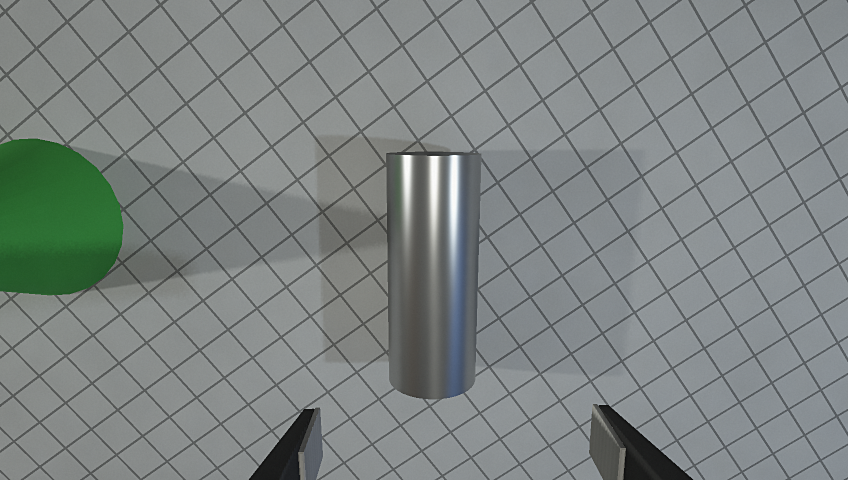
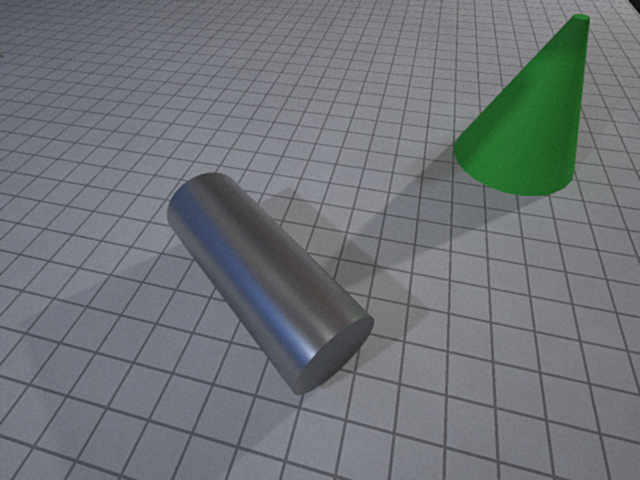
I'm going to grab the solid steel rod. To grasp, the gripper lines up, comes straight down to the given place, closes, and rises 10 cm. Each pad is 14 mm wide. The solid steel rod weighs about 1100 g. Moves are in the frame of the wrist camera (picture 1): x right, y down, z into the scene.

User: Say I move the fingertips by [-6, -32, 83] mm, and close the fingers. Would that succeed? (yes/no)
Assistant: no
